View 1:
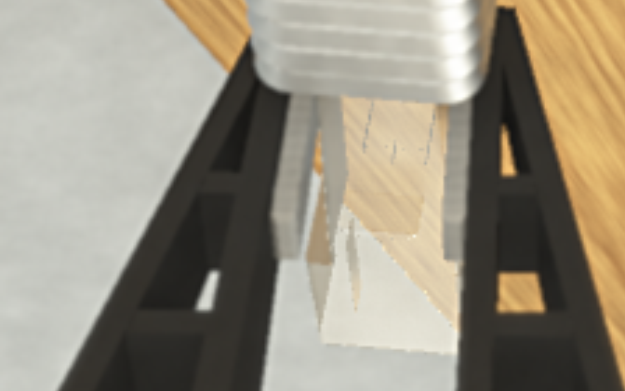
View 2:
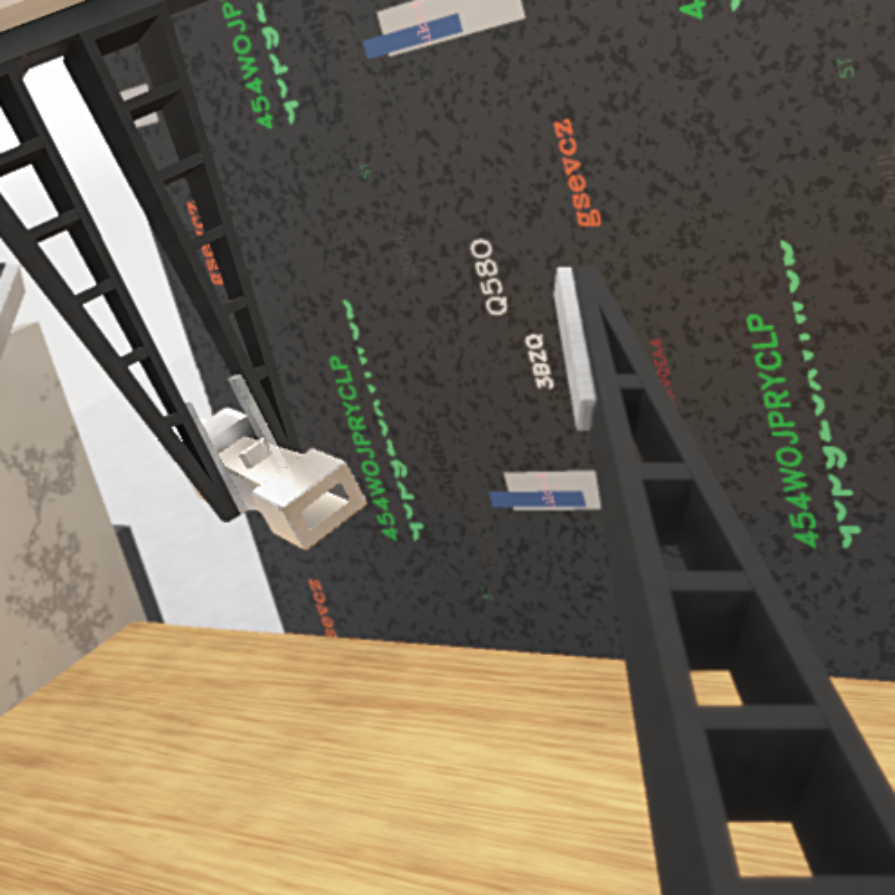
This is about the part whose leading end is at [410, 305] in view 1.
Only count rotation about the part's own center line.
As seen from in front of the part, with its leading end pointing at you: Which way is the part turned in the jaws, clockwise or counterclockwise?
counterclockwise
